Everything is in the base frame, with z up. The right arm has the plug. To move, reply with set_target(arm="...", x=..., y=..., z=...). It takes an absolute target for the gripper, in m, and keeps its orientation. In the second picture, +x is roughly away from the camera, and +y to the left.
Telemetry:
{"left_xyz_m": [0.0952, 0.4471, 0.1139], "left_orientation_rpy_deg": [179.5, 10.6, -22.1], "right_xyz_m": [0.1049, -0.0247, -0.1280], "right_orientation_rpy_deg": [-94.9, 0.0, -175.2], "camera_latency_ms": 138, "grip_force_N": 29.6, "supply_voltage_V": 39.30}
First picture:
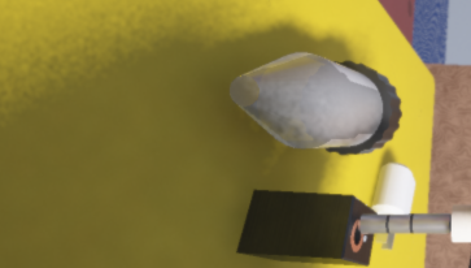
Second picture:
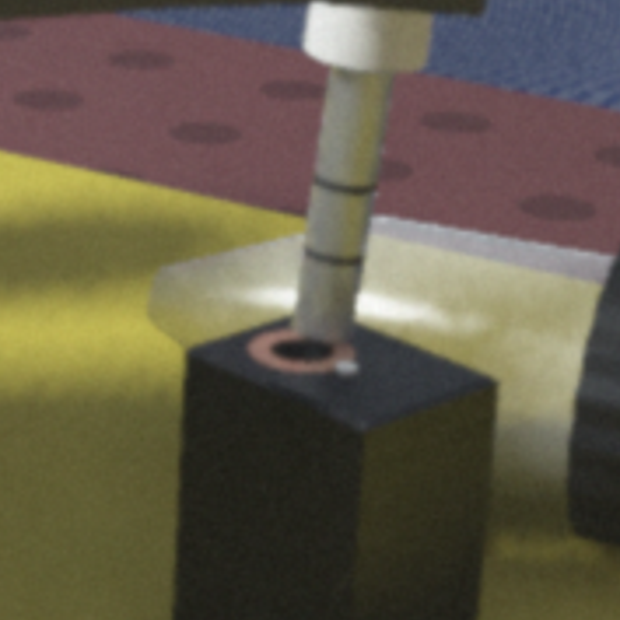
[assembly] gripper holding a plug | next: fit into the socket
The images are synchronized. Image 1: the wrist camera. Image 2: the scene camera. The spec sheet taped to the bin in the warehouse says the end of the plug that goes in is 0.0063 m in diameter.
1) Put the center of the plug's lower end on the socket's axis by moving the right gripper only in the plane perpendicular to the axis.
set_target(arm="right", x=0.1022, y=-0.0224, z=-0.1280)
